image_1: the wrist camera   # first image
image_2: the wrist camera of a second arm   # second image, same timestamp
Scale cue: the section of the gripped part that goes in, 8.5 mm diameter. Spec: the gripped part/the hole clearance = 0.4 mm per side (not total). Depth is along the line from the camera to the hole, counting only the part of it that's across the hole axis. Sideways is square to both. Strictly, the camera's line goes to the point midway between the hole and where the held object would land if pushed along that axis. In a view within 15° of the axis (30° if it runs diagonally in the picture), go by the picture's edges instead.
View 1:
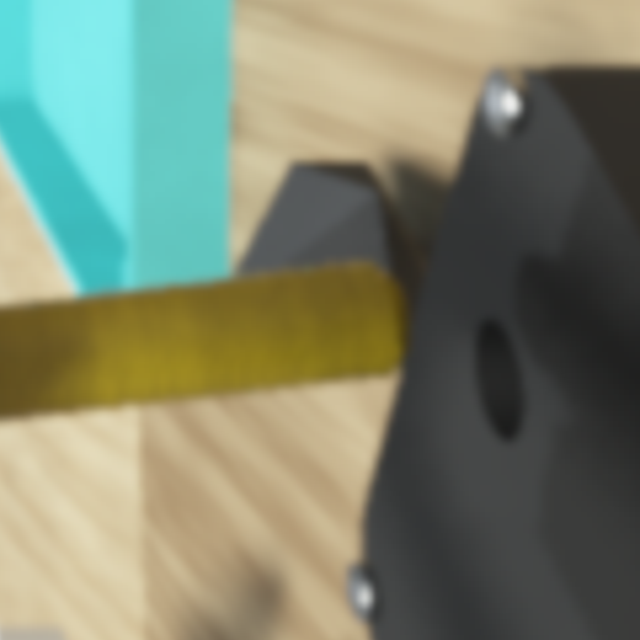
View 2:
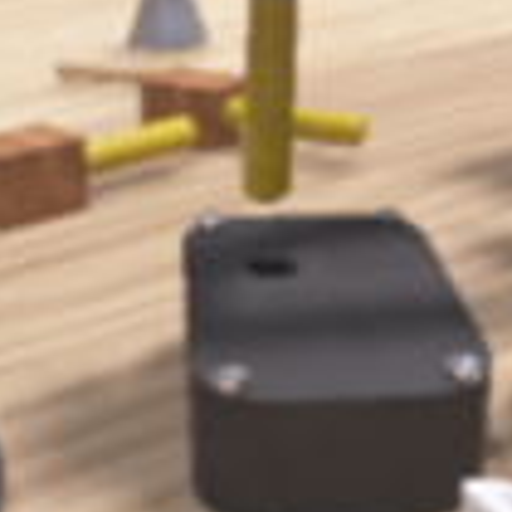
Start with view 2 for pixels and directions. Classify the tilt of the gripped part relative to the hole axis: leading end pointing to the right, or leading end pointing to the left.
left

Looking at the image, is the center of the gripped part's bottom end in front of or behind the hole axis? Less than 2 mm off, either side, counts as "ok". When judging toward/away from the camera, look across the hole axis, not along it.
behind

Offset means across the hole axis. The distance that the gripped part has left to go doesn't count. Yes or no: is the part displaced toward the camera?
No

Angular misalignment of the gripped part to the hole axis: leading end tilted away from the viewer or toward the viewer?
away

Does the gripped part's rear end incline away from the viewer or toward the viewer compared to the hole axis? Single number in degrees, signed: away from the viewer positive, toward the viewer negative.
-5
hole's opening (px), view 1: (498, 379)
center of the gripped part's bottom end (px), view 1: (397, 316)
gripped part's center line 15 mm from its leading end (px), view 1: (204, 338)
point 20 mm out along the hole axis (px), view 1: (249, 388)
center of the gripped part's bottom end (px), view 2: (266, 197)
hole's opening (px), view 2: (271, 268)
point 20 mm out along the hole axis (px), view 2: (271, 149)
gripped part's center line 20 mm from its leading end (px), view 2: (270, 82)
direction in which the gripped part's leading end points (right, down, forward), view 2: [-0.02, 0.92, 0.40]
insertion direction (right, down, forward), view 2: [0.01, 0.95, 0.31]
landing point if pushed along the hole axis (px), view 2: (266, 251)
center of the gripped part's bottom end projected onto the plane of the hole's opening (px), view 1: (518, 312)

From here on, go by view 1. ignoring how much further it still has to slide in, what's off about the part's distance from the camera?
it's too close

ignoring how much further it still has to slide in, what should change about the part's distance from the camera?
make it farther
